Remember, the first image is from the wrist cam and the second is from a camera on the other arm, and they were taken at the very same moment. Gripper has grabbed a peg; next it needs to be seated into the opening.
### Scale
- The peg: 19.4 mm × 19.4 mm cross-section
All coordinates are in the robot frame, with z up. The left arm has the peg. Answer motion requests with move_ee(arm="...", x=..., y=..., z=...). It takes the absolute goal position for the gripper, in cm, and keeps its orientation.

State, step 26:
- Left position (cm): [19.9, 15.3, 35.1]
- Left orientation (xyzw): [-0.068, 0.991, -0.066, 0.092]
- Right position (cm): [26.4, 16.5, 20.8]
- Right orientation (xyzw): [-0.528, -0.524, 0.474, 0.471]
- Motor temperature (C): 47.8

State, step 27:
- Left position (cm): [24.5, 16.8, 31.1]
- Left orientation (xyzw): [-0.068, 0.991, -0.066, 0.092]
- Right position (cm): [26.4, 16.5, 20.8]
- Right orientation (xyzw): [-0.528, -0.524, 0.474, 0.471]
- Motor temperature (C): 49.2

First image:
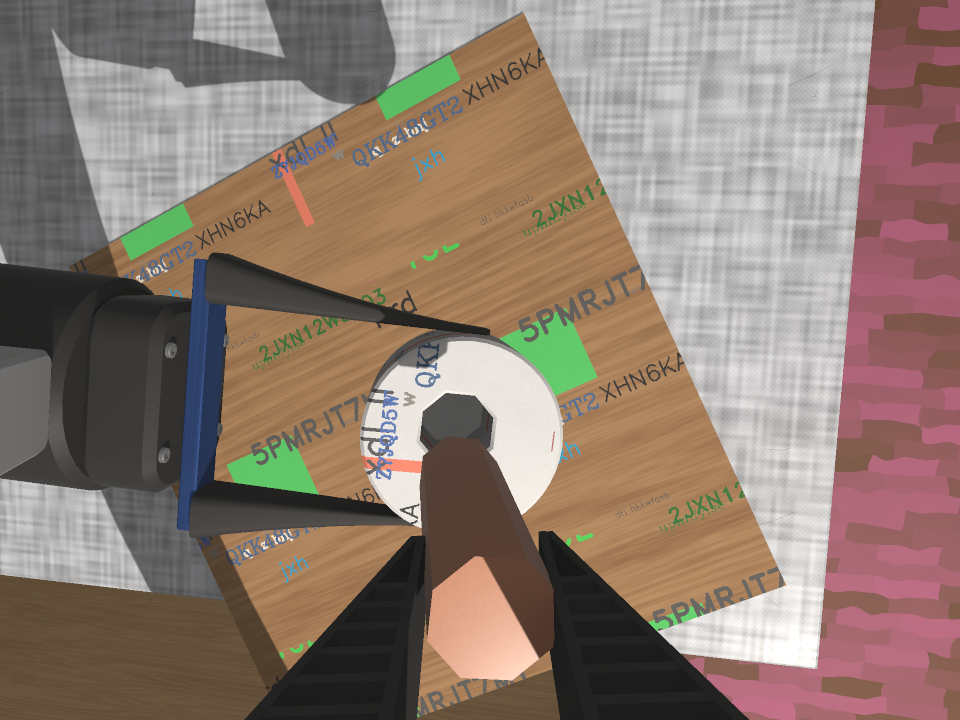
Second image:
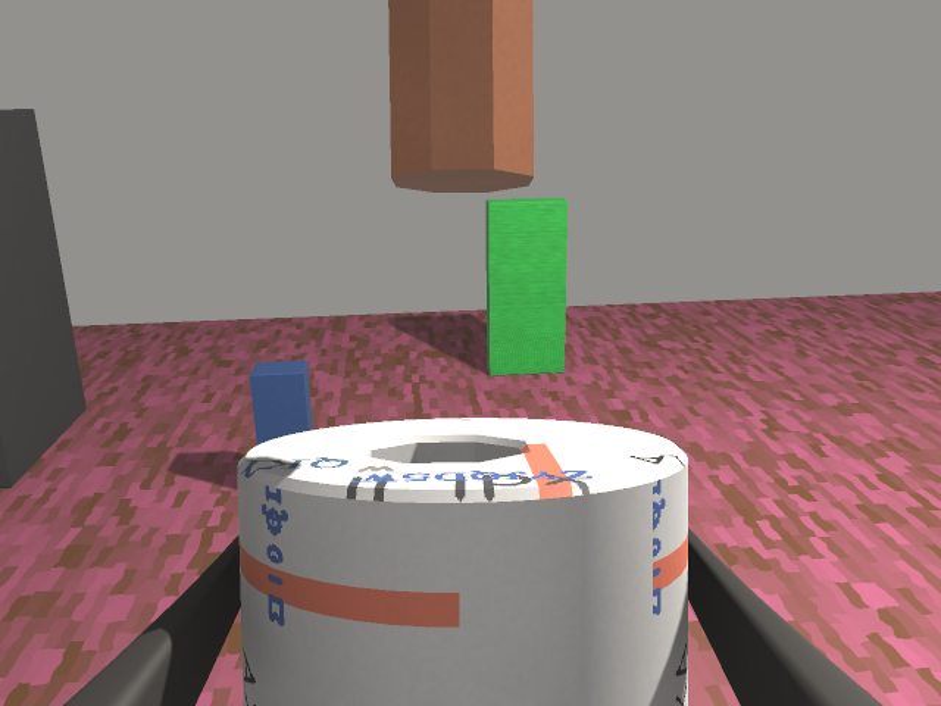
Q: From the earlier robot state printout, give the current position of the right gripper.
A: [26.4, 16.5, 20.8]
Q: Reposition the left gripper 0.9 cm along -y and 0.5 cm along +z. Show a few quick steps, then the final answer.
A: Now at [24.5, 16.8, 31.1]
Move by [0.0, -0.9, 0.5]
x: 24.5 + 0.0 = 24.5
y: 16.8 - 0.9 = 15.9
z: 31.1 + 0.5 = 31.6
So: move_ee(arm="left", x=24.5, y=15.9, z=31.6)
